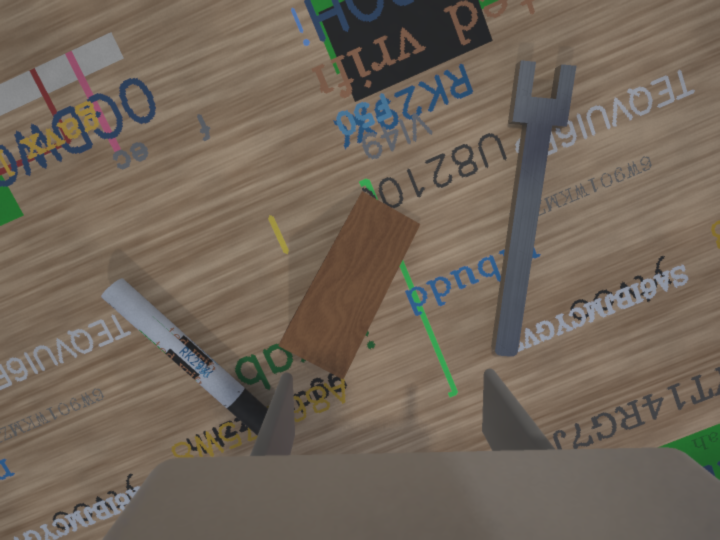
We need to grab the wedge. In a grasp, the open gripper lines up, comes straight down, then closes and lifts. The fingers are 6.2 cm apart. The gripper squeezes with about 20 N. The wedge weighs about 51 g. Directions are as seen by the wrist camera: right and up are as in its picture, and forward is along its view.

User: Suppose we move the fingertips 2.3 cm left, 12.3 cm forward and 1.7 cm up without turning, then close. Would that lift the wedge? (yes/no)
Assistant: yes
